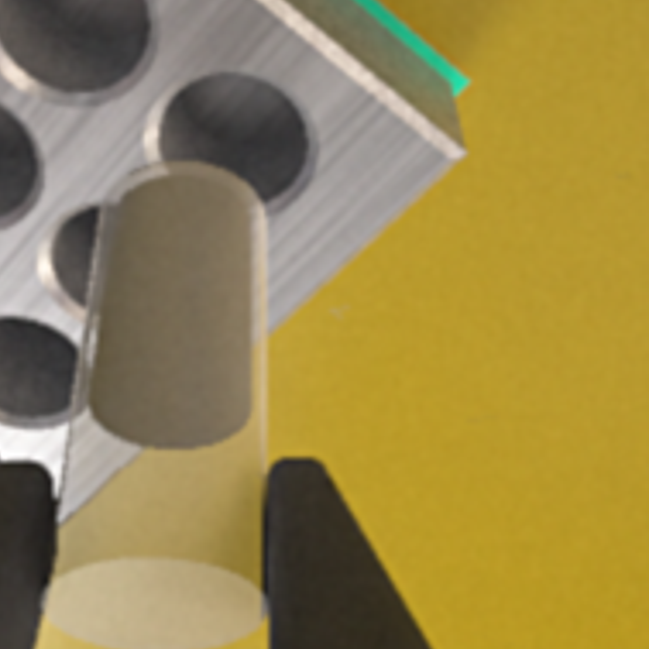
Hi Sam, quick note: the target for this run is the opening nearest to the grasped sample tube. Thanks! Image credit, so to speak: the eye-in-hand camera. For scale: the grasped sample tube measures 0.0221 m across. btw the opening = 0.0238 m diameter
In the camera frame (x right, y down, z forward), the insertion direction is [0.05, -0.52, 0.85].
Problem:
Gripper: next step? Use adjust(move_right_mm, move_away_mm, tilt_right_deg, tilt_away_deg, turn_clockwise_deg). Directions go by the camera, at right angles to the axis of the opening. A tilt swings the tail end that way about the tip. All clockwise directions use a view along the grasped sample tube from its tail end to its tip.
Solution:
adjust(4.5, 0.2, -7, -13, 0)

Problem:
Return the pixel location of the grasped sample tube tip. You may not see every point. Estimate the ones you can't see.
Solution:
(183, 216)

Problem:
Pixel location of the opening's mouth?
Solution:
(231, 148)

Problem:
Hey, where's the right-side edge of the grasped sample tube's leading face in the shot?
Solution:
(255, 226)

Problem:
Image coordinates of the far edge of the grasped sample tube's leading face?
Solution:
(171, 263)

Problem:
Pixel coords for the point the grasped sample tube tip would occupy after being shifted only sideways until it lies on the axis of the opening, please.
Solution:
(215, 224)
